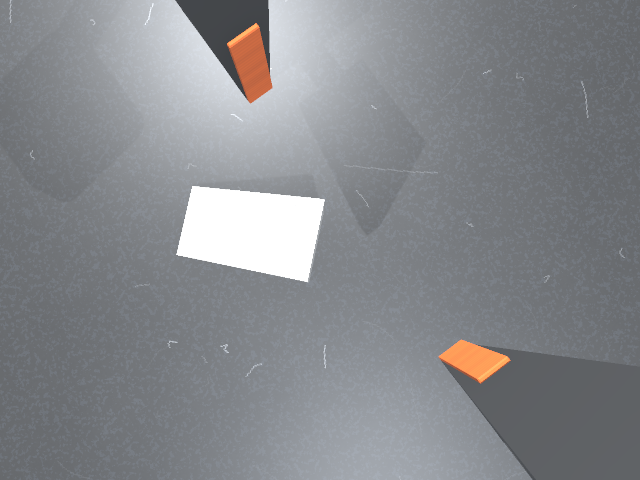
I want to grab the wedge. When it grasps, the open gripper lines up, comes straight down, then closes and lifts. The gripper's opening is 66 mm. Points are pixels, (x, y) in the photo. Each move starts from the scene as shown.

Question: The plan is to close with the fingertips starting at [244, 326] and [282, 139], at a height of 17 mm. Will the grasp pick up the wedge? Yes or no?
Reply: Yes

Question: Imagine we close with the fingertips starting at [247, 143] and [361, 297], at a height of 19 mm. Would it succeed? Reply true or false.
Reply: false

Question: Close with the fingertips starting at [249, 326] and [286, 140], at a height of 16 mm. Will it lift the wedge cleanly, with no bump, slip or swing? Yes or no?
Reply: Yes
